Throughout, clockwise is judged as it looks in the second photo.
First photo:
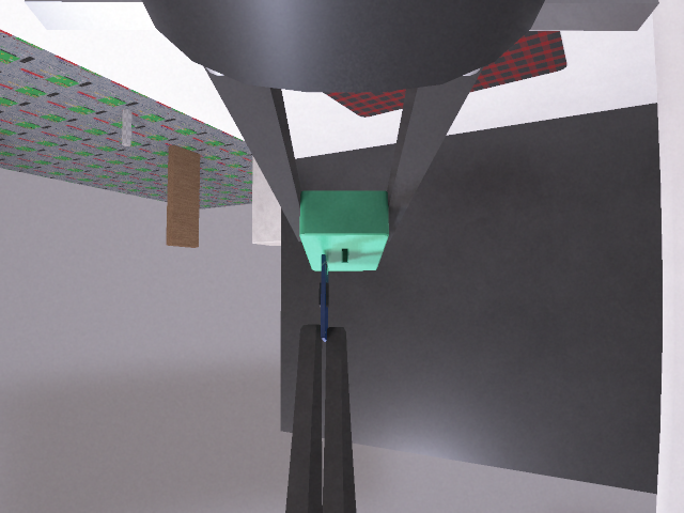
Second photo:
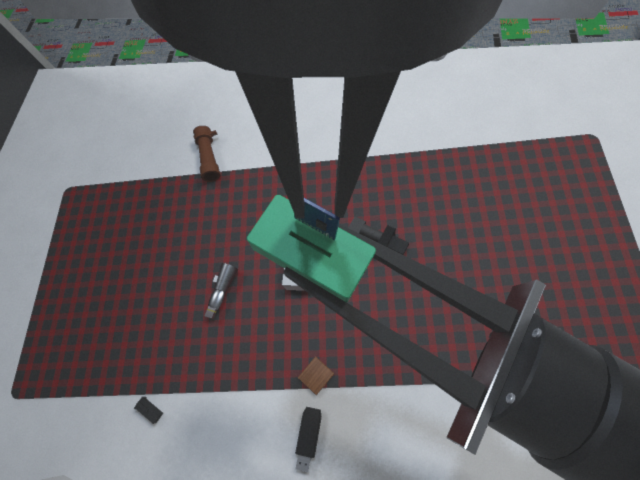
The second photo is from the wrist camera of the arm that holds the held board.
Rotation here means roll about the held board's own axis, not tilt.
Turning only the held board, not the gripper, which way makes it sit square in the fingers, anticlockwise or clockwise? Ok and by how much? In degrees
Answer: 30 deg anticlockwise
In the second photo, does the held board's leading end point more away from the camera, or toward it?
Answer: Away
